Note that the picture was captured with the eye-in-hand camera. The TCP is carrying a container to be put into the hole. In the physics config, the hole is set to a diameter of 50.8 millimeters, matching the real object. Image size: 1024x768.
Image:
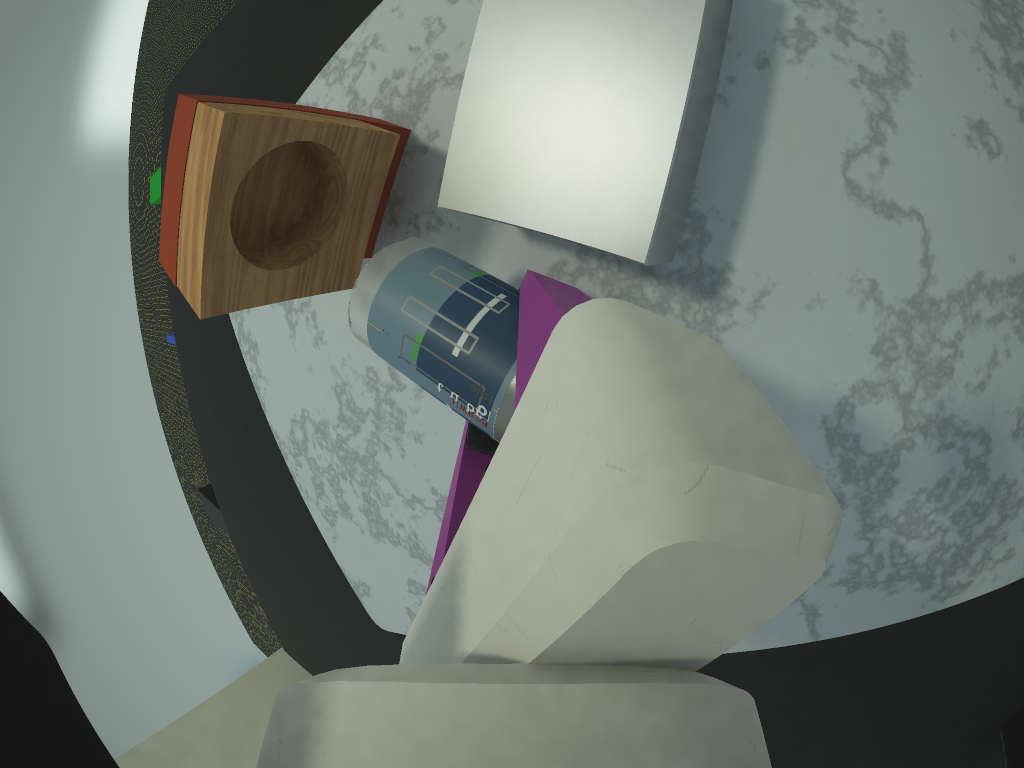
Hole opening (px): (292, 207)
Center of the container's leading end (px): (391, 290)
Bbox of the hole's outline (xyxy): [230, 140, 347, 270]
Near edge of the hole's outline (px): (245, 174)
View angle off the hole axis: 36 degrees
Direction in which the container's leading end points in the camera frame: [-0.80, -0.50, 0.33]
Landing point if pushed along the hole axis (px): (328, 246)
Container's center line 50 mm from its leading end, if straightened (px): (498, 366)

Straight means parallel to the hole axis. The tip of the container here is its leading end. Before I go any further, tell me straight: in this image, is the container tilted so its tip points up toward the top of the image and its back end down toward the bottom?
No

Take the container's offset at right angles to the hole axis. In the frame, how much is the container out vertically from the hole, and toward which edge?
4 mm, toward the bottom edge

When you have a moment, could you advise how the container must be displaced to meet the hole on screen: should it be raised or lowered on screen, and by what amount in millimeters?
Raised, 4 mm

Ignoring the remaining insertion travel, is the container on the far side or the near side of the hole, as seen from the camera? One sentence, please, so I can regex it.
It is on the far side.

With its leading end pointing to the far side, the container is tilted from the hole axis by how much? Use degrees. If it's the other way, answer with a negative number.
+1
